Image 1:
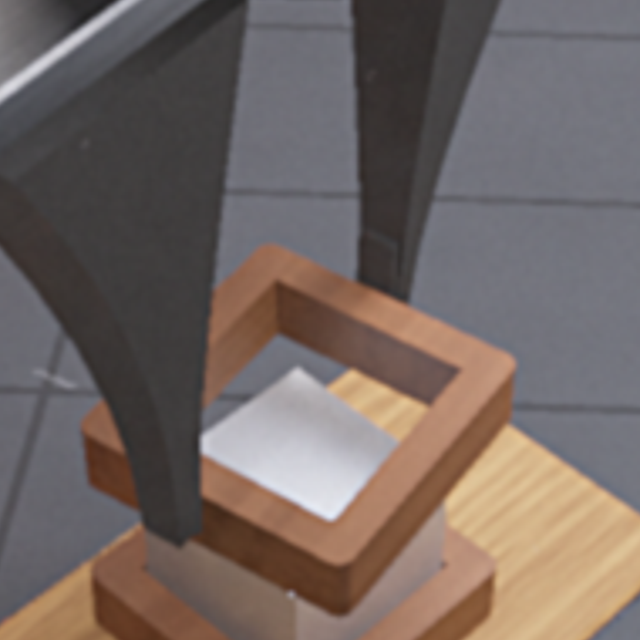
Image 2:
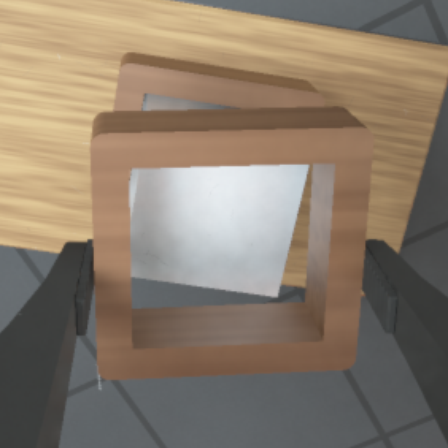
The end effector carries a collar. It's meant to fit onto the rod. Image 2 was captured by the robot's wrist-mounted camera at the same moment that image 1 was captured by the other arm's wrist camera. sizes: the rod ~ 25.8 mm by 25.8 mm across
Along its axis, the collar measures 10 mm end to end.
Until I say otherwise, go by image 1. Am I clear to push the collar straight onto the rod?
Not yet. Twist the collar 10 degrees clockwise, as seen from its rear end. Shift the collar 0.8 mm to the left and 0.7 mm further from the camera. Then slide it straight on.
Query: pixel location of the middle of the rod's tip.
(296, 477)
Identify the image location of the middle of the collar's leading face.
(303, 448)
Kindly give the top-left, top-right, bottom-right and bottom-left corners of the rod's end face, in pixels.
(142, 478), (297, 368), (449, 476), (296, 598)
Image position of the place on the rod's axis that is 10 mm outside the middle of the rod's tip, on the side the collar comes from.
(297, 420)
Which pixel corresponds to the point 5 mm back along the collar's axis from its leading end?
(303, 420)
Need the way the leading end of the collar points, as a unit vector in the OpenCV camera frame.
[-0.06, 0.74, 0.67]
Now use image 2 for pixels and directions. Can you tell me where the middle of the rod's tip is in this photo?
(214, 214)
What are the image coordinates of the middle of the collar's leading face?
(220, 225)
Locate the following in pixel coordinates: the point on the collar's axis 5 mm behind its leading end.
(225, 242)
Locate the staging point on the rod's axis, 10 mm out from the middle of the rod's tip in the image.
(221, 245)
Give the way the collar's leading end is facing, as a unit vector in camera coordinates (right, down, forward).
[-0.06, -0.26, 0.96]
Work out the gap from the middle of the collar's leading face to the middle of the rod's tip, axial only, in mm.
6.0
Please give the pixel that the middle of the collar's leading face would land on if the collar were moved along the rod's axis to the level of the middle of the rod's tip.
(216, 208)
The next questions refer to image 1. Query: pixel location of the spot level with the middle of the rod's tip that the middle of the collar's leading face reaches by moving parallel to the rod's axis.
(303, 482)
